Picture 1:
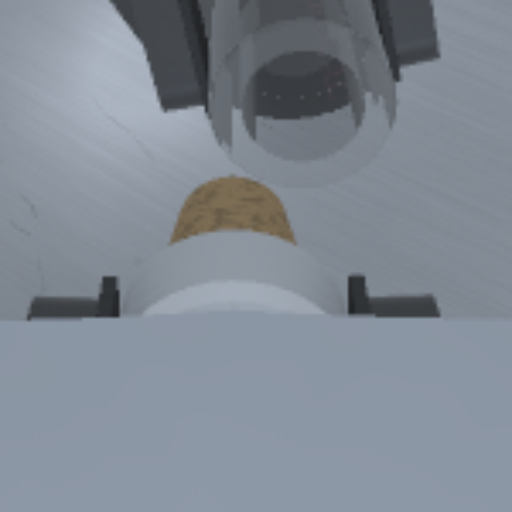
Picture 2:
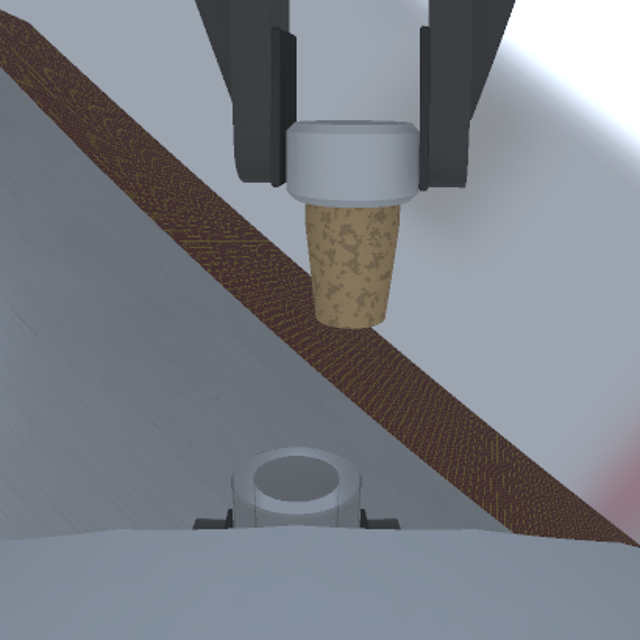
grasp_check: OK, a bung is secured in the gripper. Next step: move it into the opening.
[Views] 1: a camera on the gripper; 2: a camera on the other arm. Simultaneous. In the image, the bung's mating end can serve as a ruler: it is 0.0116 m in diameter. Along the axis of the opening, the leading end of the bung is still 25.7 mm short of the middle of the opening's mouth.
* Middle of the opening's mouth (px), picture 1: [303, 107]
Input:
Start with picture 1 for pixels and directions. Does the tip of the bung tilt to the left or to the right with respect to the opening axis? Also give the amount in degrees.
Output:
0°
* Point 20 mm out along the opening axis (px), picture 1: [314, 195]
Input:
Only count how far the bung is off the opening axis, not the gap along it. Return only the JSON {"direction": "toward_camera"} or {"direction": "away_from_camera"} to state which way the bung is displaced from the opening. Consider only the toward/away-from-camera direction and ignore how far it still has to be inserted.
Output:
{"direction": "toward_camera"}
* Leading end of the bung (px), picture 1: [232, 223]
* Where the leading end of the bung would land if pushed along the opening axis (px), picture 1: [231, 104]
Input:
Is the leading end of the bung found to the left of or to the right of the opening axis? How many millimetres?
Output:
Left, 7.1 mm
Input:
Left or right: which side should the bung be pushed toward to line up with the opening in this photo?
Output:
right
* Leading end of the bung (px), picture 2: [350, 316]
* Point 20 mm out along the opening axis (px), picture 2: [296, 352]
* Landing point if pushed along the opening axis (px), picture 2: [345, 483]
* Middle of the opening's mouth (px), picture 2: [296, 477]
